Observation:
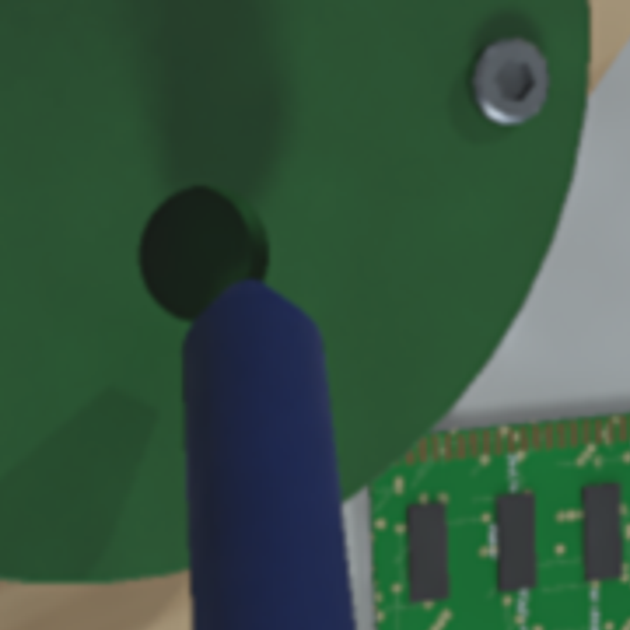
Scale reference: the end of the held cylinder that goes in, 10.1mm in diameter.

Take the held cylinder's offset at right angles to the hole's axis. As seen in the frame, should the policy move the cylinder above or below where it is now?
Above

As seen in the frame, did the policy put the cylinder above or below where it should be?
Below

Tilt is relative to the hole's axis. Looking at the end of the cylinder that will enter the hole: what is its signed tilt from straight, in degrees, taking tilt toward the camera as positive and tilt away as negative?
-11°

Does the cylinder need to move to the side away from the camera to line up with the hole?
No

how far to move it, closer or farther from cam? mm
closer, 2 mm

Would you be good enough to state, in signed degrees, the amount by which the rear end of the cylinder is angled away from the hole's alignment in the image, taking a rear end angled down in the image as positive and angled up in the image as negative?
+33°
